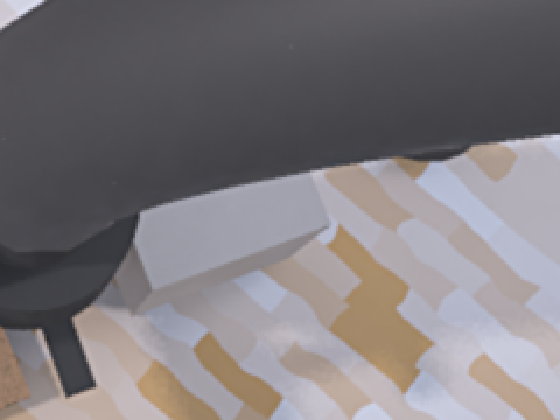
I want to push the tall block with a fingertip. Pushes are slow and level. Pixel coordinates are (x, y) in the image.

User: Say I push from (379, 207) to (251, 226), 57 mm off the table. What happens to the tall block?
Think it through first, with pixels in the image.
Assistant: In the image, it goes mostly left.
The center of mass is at (209, 235). Projected to the push's height, it's at (213, 231).
The push's line passes through the center of mass.
Pushing left, through the center of mass, slides it with almost no turn.
Answer: It slides along with almost no turn.
